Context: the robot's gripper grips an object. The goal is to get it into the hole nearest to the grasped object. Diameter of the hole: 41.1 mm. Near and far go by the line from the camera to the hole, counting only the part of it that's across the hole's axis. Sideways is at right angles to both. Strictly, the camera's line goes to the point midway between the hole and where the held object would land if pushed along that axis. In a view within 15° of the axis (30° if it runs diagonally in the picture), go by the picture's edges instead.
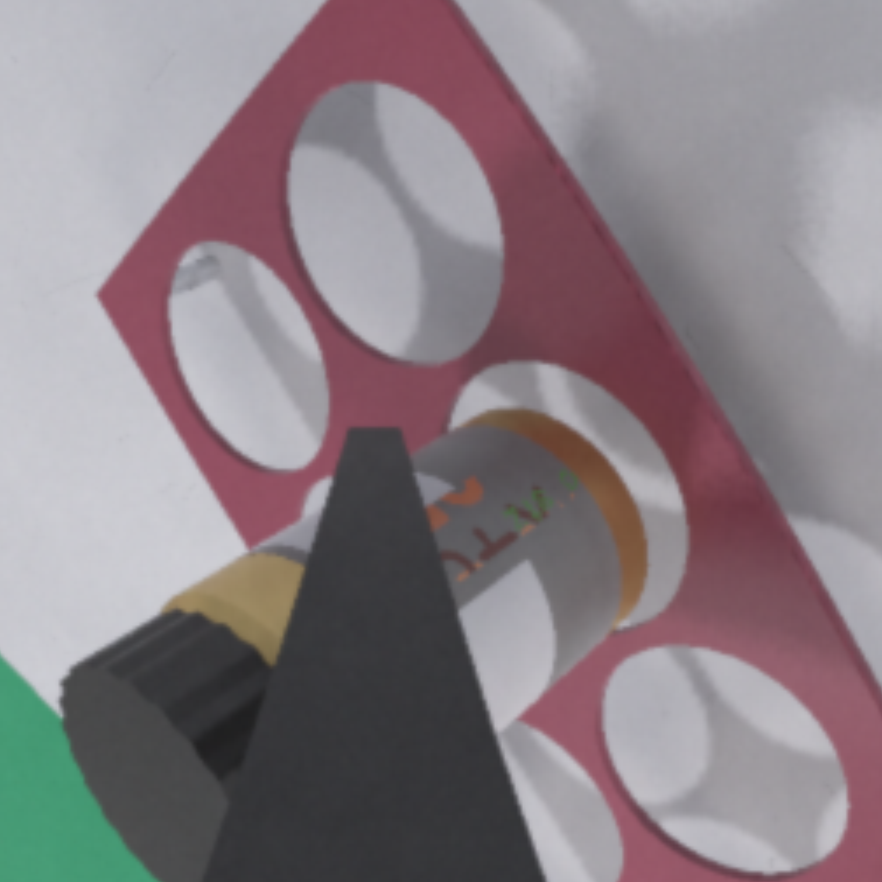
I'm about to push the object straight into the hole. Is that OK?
Yes. It's lined up and straight, so push it straight in.
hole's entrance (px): [554, 504]
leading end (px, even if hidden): [548, 519]
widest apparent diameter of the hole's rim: 300 px
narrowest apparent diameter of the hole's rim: 215 px
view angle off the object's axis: 46°
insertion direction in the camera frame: [0.67, -0.38, 0.64]
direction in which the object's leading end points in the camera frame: [0.67, -0.37, 0.64]
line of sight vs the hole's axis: 45°
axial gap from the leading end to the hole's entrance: 0.27 cm
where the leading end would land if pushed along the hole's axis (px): [559, 510]
